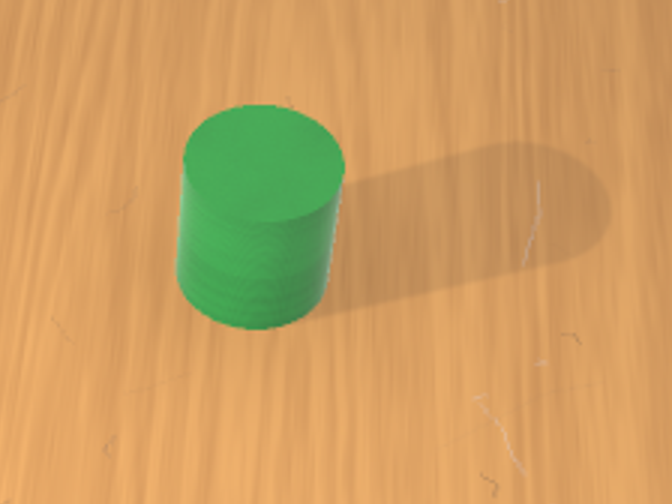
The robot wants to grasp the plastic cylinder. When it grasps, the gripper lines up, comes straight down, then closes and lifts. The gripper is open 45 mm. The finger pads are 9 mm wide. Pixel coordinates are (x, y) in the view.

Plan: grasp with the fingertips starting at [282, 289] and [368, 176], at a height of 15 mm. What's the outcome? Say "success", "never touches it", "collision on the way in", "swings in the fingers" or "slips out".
collision on the way in
